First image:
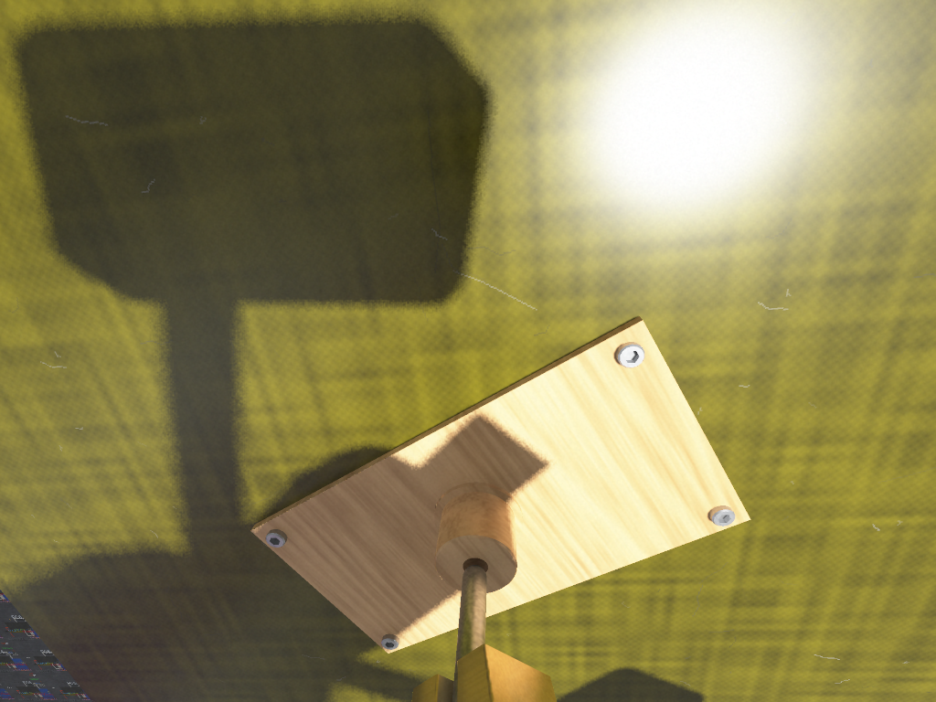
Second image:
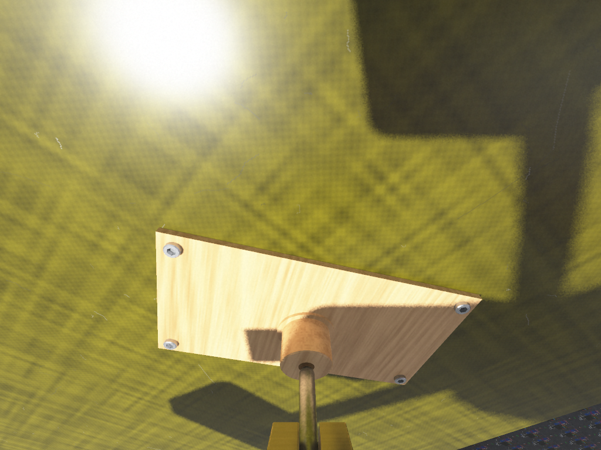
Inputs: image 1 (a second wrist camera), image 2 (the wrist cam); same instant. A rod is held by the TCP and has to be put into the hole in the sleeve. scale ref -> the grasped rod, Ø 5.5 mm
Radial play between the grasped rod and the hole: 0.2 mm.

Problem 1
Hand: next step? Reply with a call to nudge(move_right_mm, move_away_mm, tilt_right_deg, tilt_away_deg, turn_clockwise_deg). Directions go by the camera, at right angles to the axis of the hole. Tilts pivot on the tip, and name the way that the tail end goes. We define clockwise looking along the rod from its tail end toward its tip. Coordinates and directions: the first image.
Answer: nudge(0.0, -0.1, 0, 0, 0)
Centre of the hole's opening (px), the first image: (475, 566)
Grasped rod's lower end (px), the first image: (475, 567)
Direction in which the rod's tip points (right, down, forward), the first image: [0.06, -0.42, 0.91]
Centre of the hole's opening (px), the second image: (306, 367)
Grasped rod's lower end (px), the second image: (306, 367)
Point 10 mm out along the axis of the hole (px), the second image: (306, 396)
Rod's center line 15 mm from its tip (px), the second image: (307, 413)
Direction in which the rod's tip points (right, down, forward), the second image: [-0.01, -0.53, 0.85]
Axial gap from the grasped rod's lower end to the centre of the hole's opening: 0.2 mm
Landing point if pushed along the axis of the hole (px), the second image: (306, 367)
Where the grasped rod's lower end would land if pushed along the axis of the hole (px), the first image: (475, 567)
